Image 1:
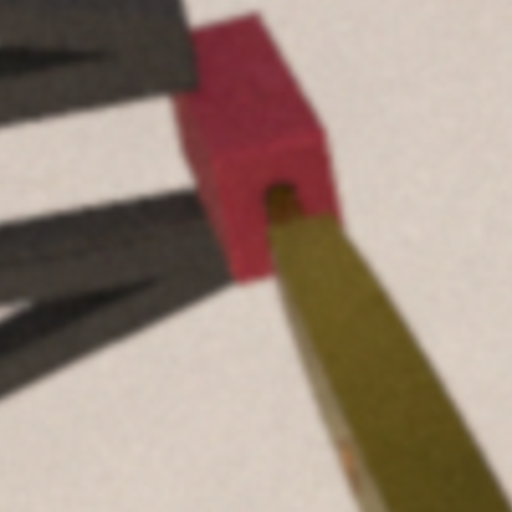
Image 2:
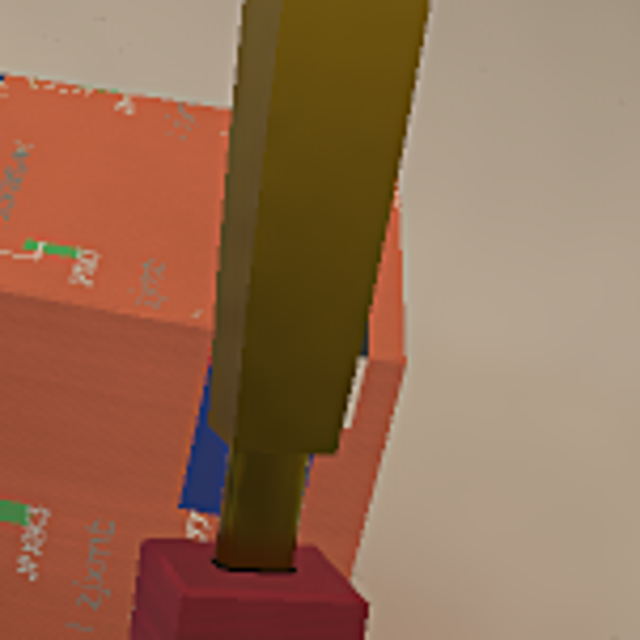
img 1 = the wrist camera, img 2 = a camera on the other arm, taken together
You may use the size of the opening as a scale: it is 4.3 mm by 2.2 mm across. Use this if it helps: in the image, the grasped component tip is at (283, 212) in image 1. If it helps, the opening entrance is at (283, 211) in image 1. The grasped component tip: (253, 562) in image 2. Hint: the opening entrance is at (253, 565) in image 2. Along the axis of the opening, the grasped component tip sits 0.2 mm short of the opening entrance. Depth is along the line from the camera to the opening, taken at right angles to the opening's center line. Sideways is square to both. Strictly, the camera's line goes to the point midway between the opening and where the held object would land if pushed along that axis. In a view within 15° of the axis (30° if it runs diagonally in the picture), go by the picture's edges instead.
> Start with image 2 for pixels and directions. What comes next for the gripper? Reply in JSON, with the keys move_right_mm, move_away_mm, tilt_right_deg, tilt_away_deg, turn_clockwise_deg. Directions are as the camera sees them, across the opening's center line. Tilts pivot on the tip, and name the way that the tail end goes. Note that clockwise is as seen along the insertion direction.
{"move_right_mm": 0.0, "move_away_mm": 0.0, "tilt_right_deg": 0, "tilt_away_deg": 0, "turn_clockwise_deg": 0}
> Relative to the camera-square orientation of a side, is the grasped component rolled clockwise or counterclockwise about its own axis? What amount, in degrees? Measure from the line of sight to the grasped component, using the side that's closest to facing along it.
Counterclockwise, 20 deg
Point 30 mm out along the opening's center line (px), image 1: (391, 429)
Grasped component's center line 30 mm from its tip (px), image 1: (392, 430)
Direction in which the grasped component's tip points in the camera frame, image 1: [0.01, -0.39, 0.92]
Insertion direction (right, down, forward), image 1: [0.01, -0.39, 0.92]
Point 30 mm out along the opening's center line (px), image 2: (332, 11)
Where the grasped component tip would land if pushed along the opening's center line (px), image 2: (252, 565)
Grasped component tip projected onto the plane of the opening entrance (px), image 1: (283, 211)
